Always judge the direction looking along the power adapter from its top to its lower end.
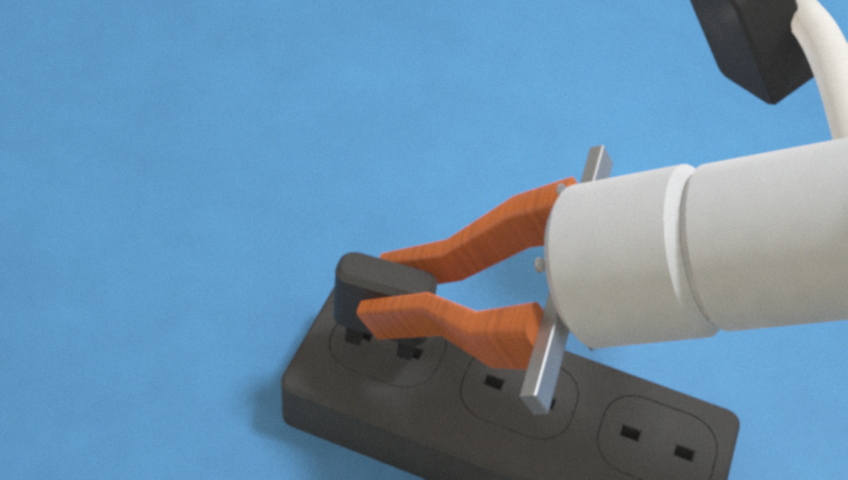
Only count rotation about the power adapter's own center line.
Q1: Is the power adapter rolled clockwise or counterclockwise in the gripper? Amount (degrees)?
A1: 0°
